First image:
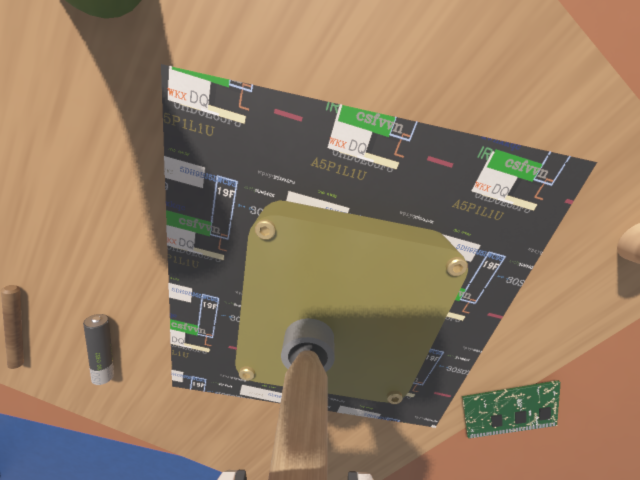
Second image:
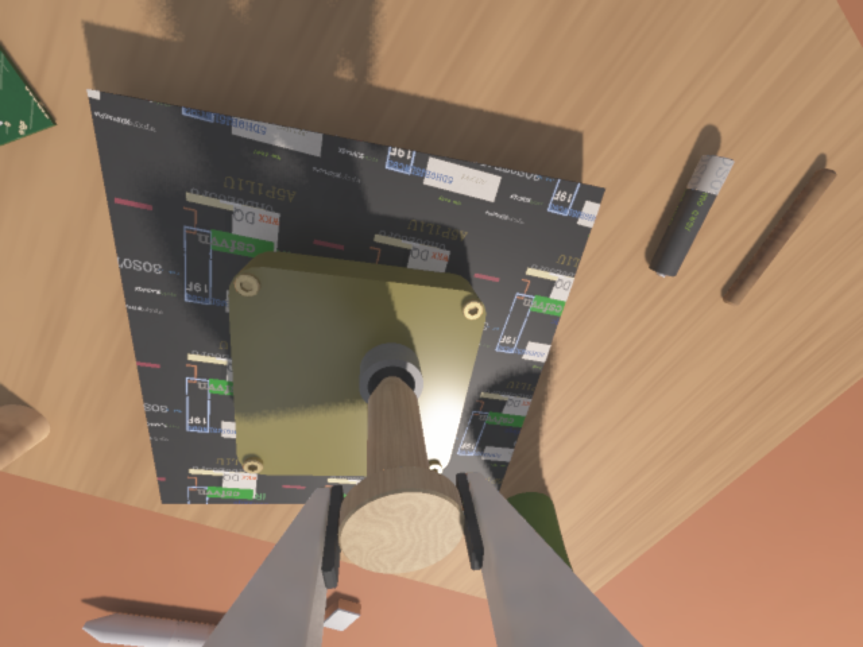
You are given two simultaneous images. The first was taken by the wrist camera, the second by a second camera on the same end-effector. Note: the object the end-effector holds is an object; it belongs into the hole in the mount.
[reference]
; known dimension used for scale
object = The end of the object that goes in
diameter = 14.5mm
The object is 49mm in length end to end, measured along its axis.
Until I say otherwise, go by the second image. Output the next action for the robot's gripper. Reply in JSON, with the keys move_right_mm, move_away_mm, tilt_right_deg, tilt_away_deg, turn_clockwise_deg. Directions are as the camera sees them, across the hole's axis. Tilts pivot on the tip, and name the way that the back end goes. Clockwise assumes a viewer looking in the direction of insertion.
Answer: {"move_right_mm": 0.0, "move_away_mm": 0.0, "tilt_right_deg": 0, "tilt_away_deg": 0, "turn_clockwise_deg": 0}
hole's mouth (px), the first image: (307, 357)
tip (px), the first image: (307, 357)
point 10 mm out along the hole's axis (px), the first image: (305, 381)
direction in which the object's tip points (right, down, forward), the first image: [0.03, -0.42, 0.91]
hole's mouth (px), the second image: (391, 386)
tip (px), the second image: (391, 386)
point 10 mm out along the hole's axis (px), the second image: (393, 407)
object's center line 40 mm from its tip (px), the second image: (400, 497)
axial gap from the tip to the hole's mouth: 0.1 mm
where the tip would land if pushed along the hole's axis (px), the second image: (391, 386)
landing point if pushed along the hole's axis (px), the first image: (307, 357)
